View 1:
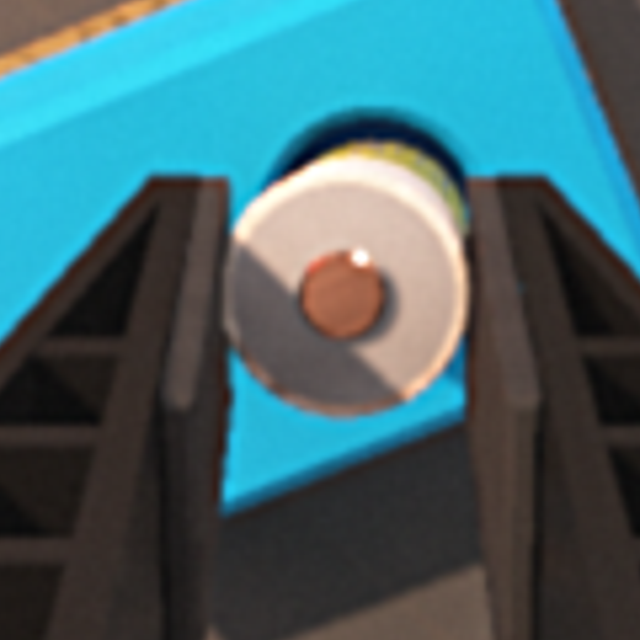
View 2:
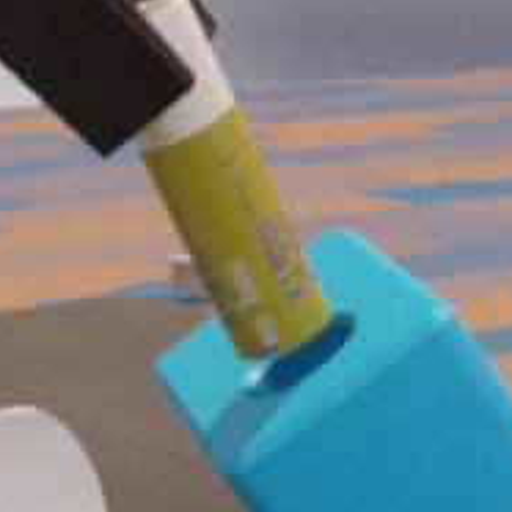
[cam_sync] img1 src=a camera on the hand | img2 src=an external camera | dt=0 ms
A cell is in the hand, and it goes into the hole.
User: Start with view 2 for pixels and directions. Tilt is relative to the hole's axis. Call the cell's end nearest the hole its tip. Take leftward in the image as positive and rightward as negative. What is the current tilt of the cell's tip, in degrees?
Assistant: 9.9°
